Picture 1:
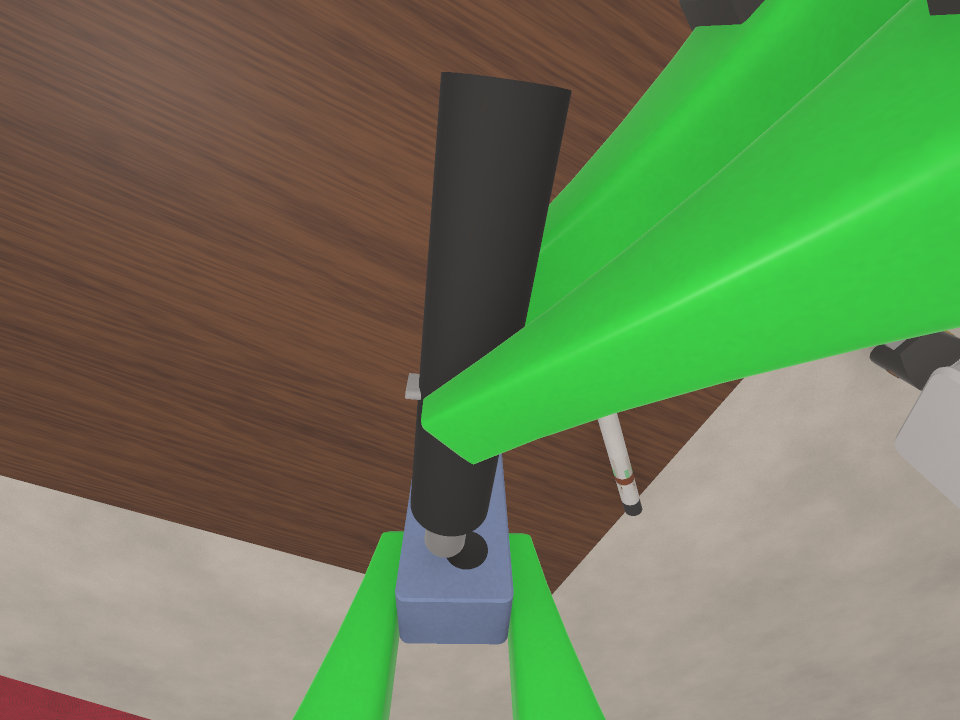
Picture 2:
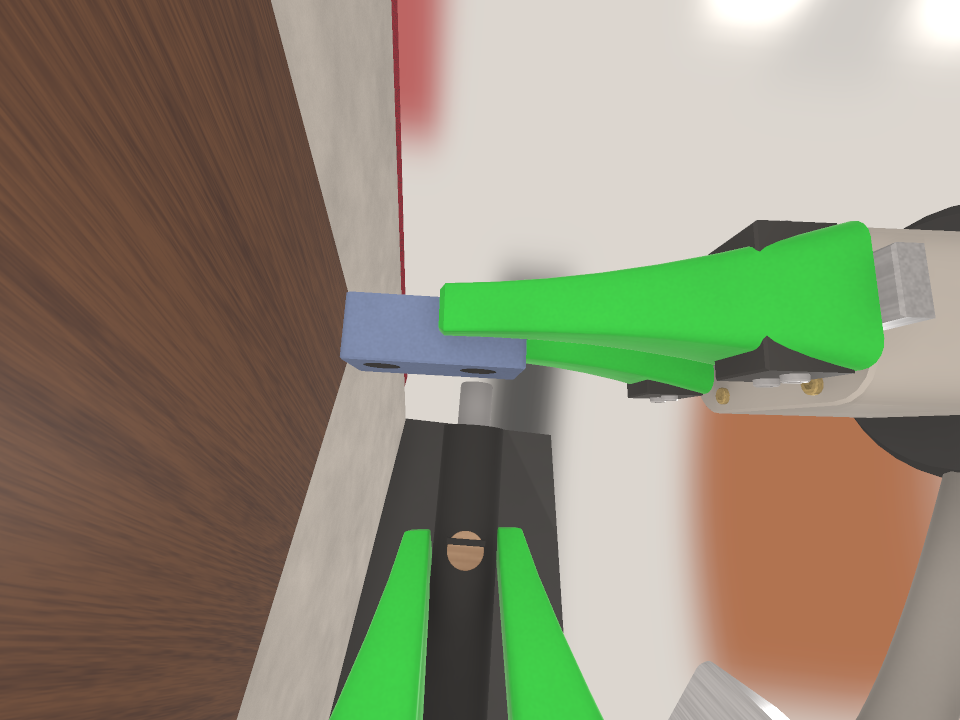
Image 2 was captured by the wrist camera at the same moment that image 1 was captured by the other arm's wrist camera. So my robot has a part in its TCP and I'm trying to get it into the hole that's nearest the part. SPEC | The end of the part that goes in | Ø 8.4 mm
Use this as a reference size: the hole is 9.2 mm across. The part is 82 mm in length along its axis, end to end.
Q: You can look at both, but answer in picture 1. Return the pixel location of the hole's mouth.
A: [466, 549]
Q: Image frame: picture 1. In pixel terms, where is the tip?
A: [444, 540]
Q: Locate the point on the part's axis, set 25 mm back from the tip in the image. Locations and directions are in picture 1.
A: [456, 450]
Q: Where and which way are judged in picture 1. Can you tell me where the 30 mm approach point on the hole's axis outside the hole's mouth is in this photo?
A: [470, 443]
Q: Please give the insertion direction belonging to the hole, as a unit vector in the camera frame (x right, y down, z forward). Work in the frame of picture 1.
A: [-0.03, 0.85, 0.52]
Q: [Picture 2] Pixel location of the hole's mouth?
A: [478, 371]
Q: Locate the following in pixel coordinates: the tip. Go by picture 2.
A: [477, 384]
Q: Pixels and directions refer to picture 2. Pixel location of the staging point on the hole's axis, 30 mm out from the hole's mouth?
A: [471, 494]
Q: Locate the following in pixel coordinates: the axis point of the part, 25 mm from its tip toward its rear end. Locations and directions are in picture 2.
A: [469, 483]
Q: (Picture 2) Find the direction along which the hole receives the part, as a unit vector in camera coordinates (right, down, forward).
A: [0.05, -0.98, 0.17]
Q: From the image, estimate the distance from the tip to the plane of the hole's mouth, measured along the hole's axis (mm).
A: 3
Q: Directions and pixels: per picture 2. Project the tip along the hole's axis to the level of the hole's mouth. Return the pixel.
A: [477, 373]
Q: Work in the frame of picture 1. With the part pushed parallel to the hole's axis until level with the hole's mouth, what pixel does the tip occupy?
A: [444, 549]
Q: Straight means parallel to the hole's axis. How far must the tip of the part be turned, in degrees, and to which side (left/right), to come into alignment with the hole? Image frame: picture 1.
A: 5.1 degrees, right
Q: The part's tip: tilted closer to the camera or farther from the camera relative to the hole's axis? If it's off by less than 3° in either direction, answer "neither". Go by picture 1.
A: neither
